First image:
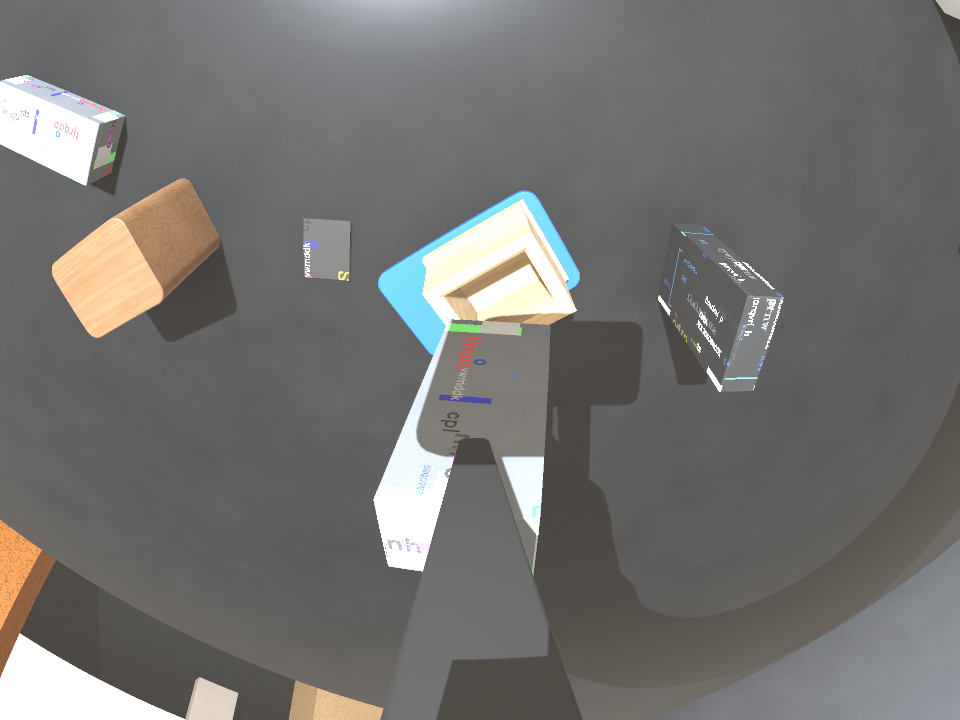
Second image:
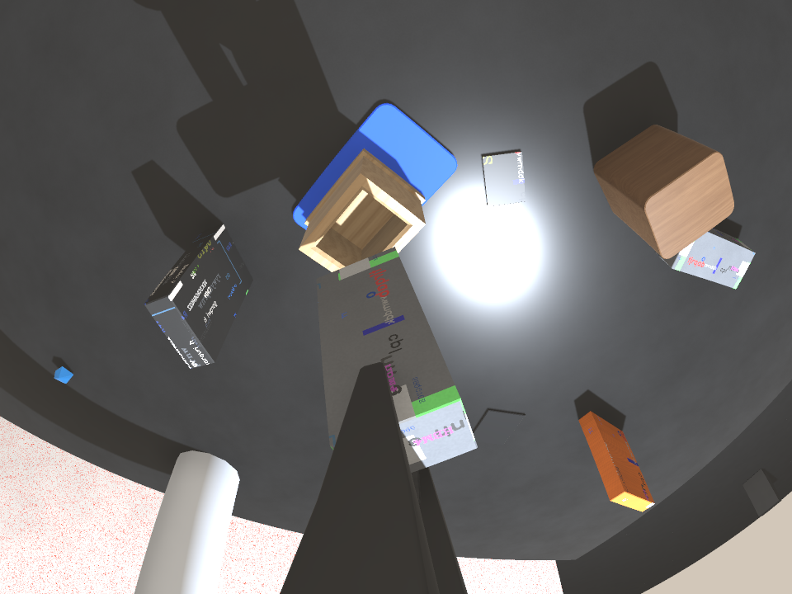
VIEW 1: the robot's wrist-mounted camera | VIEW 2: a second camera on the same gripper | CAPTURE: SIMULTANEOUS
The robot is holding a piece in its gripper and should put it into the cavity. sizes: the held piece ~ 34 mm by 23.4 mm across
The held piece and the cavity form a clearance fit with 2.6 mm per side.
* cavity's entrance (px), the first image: (501, 302)
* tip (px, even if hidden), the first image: (499, 351)
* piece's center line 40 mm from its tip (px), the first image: (483, 423)
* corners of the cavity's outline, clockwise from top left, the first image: (443, 298), (525, 252), (557, 306), (478, 347)
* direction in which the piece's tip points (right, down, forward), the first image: [0.14, -0.51, 0.85]
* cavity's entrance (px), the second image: (360, 236)
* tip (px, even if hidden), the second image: (365, 285)
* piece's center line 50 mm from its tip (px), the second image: (386, 365)
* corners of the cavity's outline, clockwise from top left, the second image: (362, 190), (407, 225), (359, 278), (315, 247)
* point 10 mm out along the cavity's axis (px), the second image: (359, 245)
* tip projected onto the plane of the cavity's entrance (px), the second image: (368, 239)
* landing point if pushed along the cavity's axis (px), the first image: (493, 295)
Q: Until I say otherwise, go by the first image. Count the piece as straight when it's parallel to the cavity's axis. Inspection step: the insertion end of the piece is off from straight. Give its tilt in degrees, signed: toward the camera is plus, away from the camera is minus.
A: -3.5°
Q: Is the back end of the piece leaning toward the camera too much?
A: Yes
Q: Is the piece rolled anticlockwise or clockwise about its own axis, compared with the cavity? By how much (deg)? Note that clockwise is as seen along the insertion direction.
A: clockwise, 30.8°
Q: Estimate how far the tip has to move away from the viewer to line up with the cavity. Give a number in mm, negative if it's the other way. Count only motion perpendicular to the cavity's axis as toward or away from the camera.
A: 3.3
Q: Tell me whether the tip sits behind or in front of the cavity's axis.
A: in front
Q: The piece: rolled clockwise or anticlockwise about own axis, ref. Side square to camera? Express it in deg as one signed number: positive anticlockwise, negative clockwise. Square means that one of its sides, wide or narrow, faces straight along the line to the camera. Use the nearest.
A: 9.6
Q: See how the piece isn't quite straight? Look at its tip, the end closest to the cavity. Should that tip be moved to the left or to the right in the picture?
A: Left
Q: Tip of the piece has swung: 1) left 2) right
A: 2
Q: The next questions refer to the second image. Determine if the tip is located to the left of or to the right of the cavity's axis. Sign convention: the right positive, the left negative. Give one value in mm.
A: 4.3
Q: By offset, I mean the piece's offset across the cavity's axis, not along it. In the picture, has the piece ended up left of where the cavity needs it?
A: No
